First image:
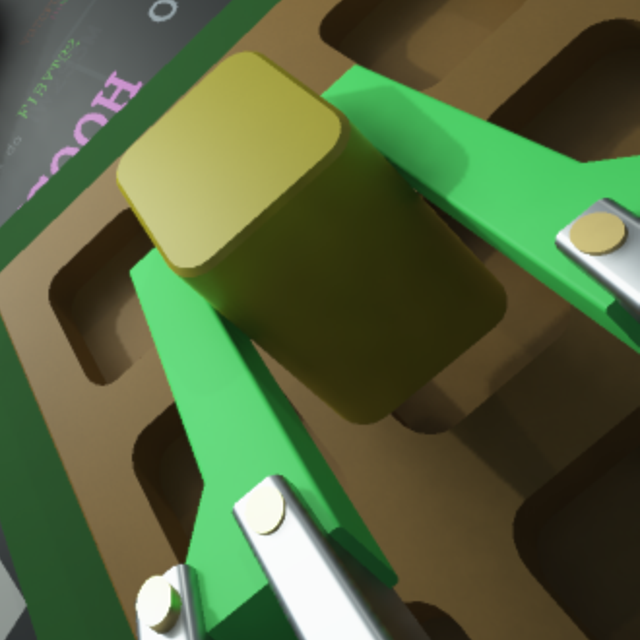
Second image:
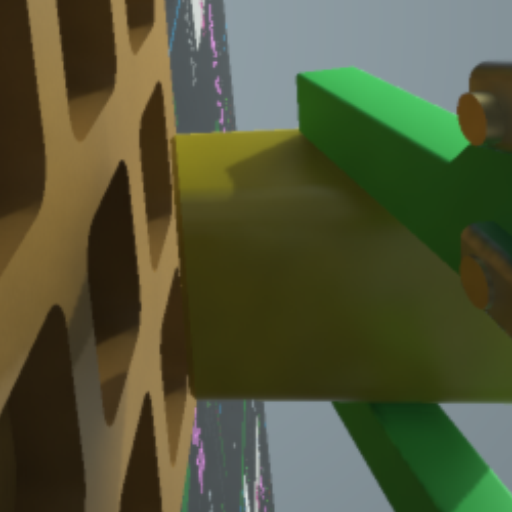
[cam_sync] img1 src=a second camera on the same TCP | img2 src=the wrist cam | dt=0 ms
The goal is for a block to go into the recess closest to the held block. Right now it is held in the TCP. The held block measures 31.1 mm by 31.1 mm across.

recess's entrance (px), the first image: (421, 302)
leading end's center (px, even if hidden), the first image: (373, 302)
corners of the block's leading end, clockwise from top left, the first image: (259, 300), (383, 192), (519, 304), (360, 435)
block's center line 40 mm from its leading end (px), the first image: (226, 160)
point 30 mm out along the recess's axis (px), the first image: (338, 221)
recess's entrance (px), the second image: (117, 284)
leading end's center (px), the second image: (179, 257)
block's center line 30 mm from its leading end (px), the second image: (392, 253)
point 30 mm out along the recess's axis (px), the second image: (322, 295)
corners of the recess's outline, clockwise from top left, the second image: (125, 148), (143, 318), (107, 446), (83, 238)
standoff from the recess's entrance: 10 mm
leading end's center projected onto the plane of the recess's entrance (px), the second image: (113, 254)
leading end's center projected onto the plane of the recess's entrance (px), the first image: (399, 327)
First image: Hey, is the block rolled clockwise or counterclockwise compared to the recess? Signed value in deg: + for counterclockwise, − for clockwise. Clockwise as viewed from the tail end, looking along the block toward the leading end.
-1
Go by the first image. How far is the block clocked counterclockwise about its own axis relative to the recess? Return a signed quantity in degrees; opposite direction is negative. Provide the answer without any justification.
-1
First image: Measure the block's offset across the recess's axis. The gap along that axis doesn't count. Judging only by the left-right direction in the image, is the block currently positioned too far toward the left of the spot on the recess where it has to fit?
Yes
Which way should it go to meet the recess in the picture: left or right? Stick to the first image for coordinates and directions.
Right
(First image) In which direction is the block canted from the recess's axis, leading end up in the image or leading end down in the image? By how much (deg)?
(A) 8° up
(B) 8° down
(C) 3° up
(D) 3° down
B
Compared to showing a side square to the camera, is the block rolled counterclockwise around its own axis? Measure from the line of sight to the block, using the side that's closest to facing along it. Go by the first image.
no
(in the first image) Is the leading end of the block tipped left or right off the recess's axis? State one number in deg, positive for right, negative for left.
2
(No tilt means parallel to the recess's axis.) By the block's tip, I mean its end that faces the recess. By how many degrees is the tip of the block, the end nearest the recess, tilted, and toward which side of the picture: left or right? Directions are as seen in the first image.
2° to the right
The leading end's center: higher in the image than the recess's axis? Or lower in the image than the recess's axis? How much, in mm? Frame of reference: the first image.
lower, 2 mm
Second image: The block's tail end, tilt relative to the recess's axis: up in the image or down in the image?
up
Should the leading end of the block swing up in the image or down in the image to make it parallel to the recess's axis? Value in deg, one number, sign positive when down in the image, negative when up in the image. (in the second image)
-4
